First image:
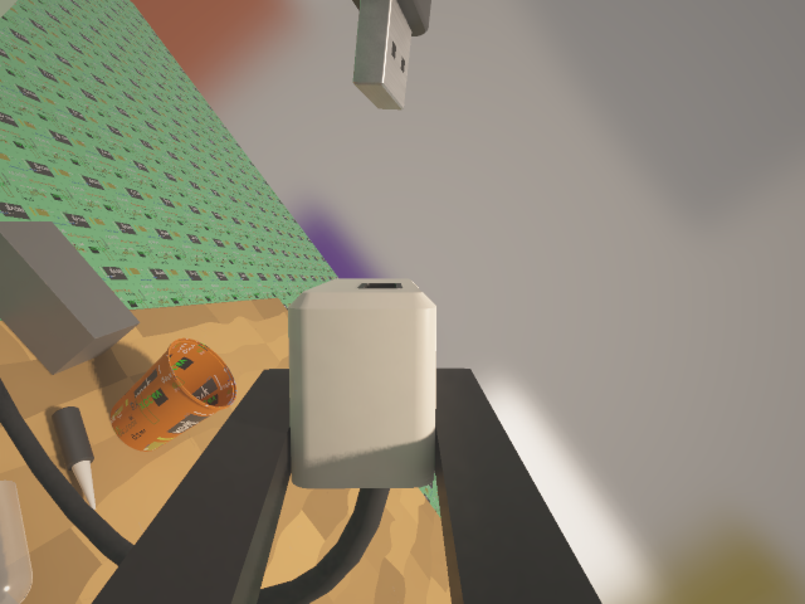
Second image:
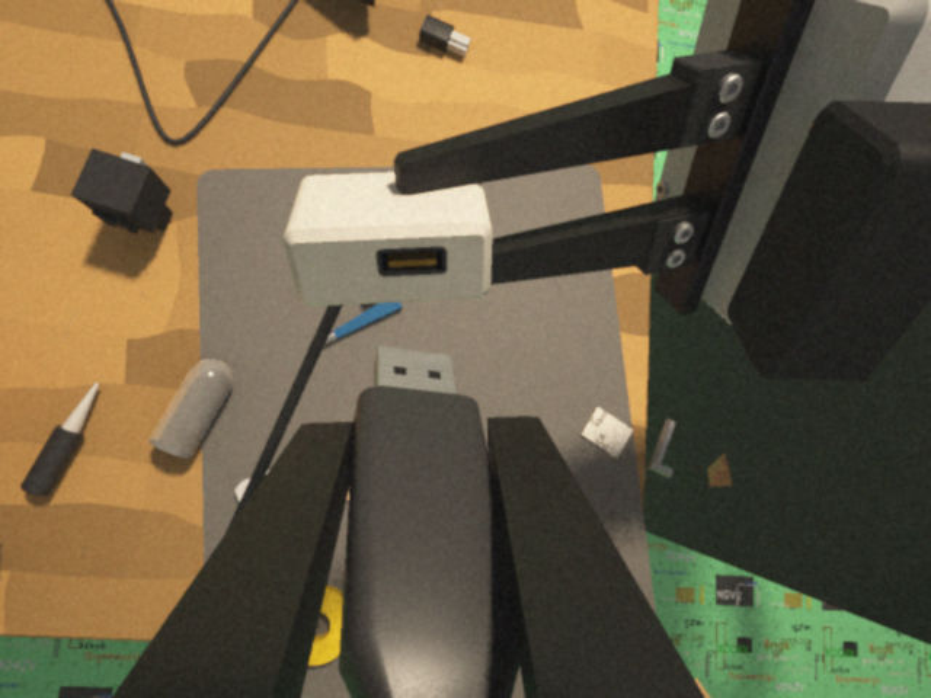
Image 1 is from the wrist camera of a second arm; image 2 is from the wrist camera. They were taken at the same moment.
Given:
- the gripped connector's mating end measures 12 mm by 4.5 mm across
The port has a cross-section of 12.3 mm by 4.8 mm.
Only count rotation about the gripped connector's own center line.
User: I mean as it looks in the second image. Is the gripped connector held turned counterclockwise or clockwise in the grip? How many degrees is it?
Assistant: Clockwise, 15°
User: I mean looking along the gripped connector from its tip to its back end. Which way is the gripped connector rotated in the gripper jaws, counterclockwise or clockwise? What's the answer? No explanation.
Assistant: Counterclockwise
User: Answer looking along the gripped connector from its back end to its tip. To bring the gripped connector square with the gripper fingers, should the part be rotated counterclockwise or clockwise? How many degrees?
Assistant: Counterclockwise, 15°
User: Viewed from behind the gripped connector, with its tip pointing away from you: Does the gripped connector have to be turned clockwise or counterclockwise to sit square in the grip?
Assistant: Counterclockwise
